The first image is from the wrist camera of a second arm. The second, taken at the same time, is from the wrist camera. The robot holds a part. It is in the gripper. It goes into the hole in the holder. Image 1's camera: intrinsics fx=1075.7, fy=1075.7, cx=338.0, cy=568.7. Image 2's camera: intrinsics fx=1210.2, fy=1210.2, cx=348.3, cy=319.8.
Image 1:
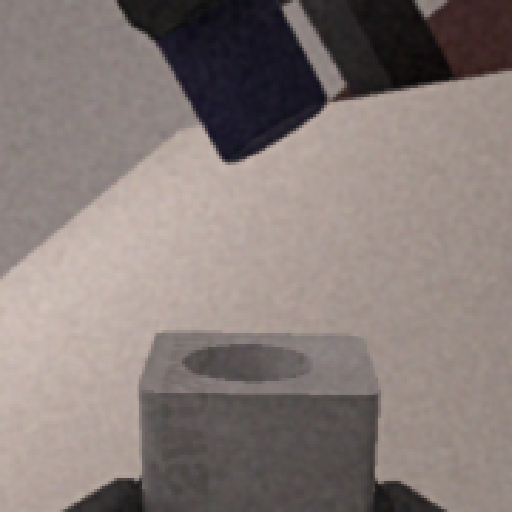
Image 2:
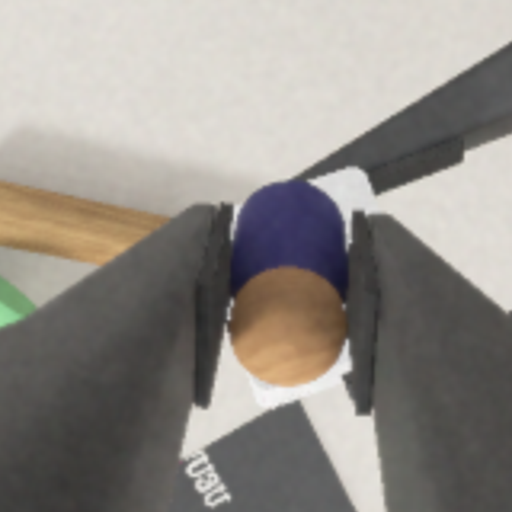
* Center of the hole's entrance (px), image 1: [249, 362]
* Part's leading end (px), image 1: [277, 133]
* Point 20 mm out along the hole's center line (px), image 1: [249, 188]
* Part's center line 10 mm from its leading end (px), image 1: [232, 50]
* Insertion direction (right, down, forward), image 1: [-0.04, 0.89, 0.45]
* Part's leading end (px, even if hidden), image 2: [290, 231]
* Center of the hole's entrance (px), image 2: [318, 283]
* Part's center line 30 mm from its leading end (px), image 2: [287, 332]
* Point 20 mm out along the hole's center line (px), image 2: [323, 254]
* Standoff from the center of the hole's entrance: 25.6 mm
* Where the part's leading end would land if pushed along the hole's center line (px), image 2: [288, 271]
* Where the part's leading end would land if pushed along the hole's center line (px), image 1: [274, 354]
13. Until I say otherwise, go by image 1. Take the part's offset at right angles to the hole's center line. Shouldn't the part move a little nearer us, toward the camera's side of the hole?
Yes
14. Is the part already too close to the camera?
No
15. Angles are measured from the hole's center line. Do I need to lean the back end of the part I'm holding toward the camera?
Yes.
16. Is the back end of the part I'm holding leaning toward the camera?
No.
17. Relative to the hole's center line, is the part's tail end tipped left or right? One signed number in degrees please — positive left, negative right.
31
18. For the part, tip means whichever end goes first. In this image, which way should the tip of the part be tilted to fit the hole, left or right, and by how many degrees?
Left, 31 degrees
